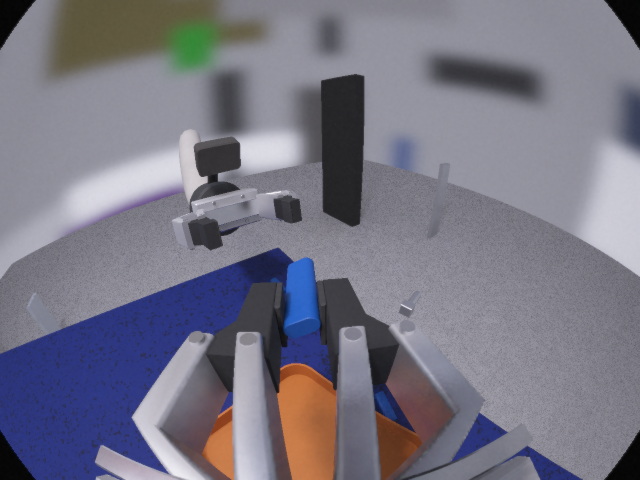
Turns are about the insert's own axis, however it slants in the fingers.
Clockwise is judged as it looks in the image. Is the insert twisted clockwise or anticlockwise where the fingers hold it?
Anticlockwise
